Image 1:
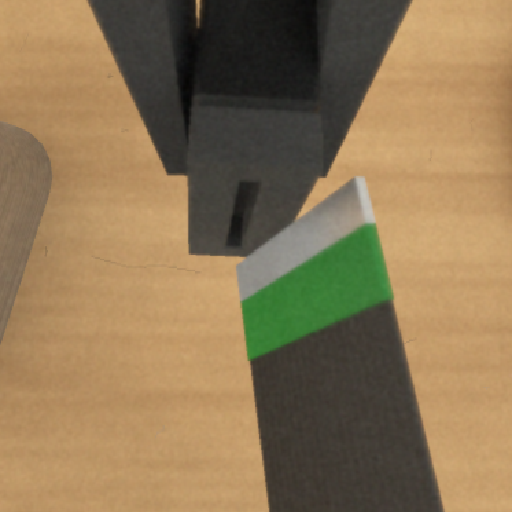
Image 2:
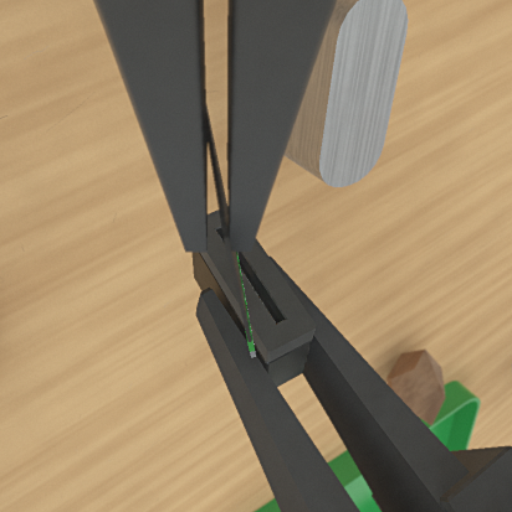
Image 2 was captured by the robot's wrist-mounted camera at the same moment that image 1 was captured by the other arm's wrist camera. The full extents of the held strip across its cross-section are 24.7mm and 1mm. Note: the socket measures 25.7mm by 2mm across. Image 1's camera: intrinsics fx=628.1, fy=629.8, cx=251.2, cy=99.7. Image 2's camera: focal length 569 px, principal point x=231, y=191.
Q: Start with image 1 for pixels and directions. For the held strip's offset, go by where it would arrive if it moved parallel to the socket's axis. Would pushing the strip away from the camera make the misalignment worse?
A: No
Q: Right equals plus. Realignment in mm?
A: -5.1 mm
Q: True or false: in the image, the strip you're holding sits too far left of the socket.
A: False
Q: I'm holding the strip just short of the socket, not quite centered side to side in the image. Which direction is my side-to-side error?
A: Rightward.
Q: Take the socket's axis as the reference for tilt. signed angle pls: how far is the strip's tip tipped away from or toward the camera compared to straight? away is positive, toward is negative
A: +3°
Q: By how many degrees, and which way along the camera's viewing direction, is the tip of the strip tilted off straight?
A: 3° away from the camera
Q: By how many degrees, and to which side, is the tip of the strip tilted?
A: 10° to the left
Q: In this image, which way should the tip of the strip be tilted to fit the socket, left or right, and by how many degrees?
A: Right, 10 degrees
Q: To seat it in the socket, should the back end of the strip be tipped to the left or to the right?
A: left
